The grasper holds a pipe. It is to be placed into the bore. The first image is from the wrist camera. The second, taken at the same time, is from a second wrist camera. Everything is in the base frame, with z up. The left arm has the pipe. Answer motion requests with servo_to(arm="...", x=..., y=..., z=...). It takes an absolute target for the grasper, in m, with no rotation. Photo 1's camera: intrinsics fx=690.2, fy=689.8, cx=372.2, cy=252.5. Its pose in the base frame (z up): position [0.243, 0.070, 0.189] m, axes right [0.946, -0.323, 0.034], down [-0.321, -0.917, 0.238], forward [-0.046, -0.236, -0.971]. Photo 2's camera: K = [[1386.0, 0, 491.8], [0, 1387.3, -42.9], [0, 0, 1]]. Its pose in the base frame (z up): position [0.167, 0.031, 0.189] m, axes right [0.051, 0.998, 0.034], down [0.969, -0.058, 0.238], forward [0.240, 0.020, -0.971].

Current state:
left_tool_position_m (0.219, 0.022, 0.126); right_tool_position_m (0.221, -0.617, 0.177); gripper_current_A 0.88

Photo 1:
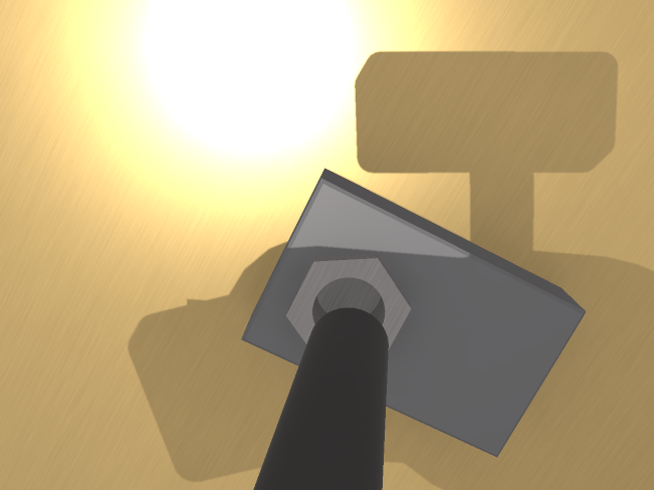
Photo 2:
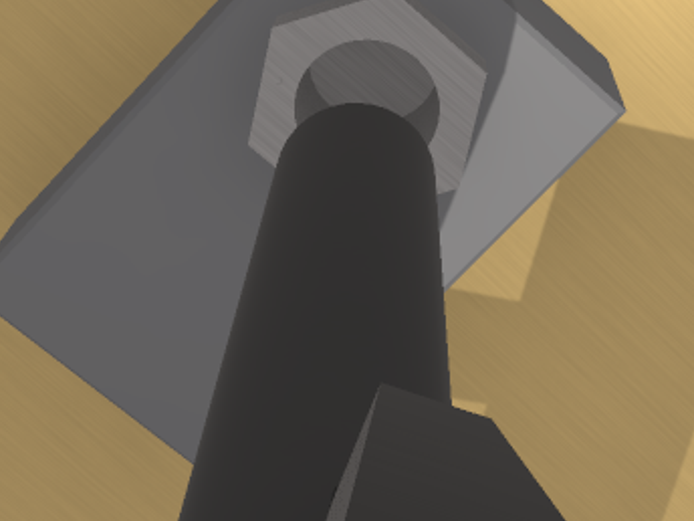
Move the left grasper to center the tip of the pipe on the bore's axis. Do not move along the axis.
servo_to(arm="left", x=0.219, y=0.022, z=0.126)
